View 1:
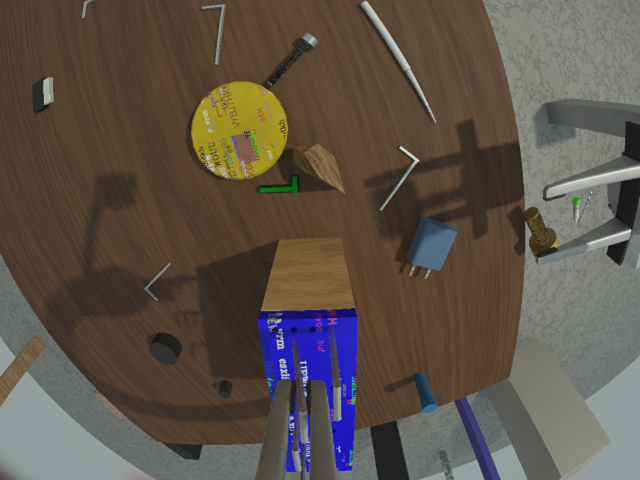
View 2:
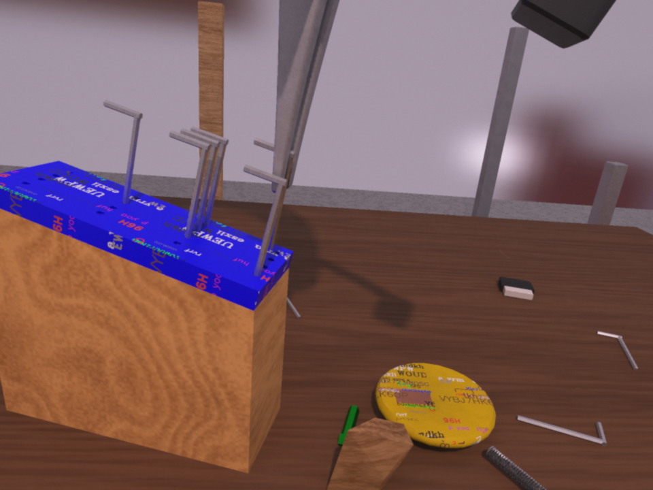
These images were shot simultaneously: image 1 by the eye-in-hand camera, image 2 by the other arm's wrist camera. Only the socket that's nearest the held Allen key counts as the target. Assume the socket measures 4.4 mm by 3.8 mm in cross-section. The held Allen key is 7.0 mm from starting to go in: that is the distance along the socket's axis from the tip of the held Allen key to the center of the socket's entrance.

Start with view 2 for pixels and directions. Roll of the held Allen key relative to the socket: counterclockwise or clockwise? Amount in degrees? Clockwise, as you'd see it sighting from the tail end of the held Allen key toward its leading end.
Can't tell exactly from this view: probably between 8° clockwise and 30° counterclockwise. I'd look again from closer, or from another side.
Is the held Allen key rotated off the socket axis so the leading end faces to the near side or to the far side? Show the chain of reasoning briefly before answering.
Leading end at (269, 247)
50 mm back along its center line: (287, 169)
If it were straight, that would be at (292, 167)
The difference has a component of 2.9 px to the near side
At about 0.49 px/mm, that's 2.9 / 0.49 = 5.9 mm
Its tail end leans asin(5.9 / 50) = 7° that way, so its leading end points to the far side
Answer: far side
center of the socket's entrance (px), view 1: (293, 330)
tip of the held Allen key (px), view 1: (294, 339)
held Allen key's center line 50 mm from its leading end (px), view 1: (301, 398)
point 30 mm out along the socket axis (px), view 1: (289, 358)
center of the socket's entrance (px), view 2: (271, 259)
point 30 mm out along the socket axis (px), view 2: (284, 213)
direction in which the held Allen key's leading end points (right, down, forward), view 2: [-0.25, 0.83, 0.49]
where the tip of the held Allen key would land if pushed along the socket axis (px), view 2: (266, 258)
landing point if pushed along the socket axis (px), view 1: (295, 333)
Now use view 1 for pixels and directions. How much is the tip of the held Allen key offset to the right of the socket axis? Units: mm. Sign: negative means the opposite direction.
1.3
